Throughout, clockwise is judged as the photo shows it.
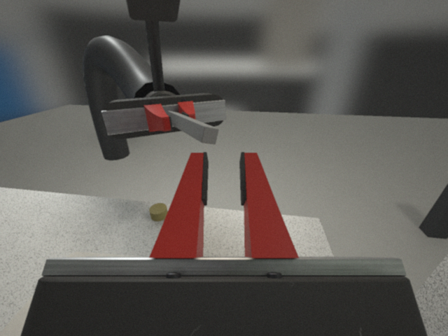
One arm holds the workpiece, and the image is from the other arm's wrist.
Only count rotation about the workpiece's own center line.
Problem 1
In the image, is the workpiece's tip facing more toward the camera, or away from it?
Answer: toward

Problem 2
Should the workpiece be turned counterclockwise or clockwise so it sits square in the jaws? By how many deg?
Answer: 18° counterclockwise
